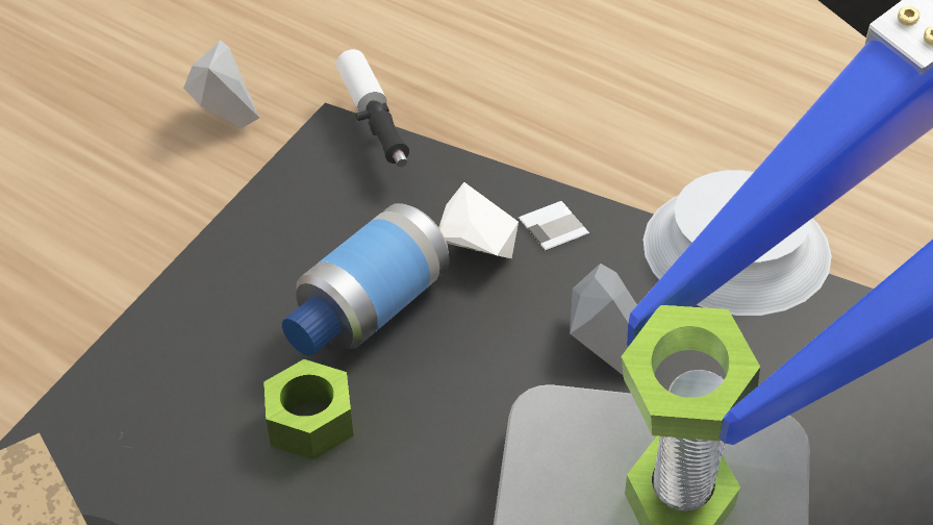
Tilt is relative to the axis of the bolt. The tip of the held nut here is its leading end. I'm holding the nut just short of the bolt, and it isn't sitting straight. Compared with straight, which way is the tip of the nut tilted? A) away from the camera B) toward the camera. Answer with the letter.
A
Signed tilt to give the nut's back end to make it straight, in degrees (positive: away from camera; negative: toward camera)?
+7°
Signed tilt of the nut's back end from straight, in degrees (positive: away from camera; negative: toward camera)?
-7°
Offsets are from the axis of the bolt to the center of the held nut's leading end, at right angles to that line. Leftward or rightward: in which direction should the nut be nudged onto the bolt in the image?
Rightward
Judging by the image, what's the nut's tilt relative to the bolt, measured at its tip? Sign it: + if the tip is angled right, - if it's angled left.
4°
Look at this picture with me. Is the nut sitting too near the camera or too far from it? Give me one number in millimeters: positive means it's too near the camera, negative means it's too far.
+4.2 mm
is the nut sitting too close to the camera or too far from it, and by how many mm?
too close to the camera, 4.2 mm
